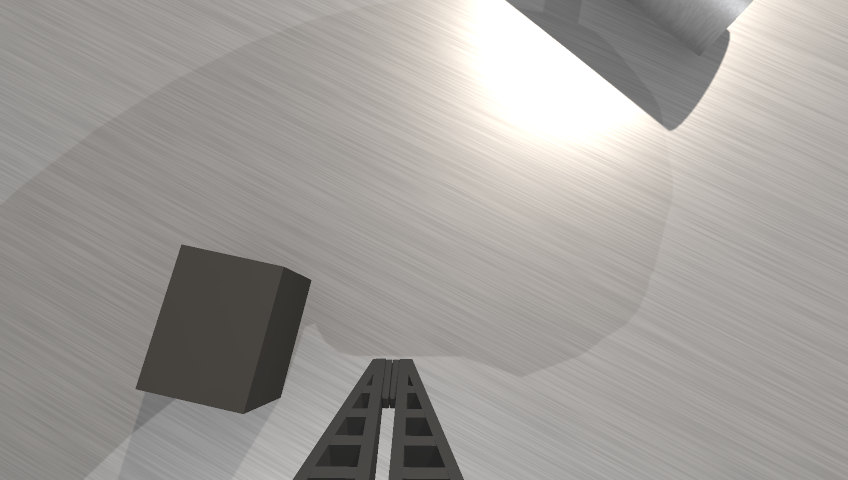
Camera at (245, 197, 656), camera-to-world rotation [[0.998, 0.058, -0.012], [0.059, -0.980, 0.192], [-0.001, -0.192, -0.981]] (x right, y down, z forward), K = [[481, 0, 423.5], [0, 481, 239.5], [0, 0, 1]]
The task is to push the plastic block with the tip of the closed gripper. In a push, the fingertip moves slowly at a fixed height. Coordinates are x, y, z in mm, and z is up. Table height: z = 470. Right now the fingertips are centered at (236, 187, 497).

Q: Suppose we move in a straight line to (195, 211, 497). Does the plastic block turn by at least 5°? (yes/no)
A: yes

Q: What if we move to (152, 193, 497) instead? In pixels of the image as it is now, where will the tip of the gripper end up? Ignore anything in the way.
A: (136, 331)
